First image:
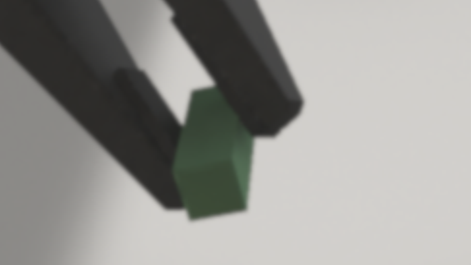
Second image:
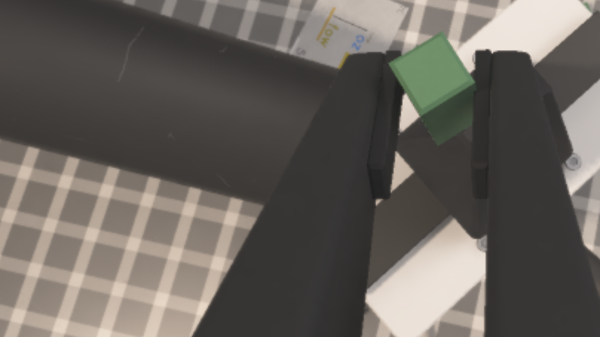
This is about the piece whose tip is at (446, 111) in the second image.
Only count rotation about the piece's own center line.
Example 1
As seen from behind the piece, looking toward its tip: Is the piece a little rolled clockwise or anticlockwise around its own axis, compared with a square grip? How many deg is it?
Anticlockwise, 32°
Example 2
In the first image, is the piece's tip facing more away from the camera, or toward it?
Toward
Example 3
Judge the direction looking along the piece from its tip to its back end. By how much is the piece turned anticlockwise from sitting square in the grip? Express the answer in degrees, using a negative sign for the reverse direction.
-32
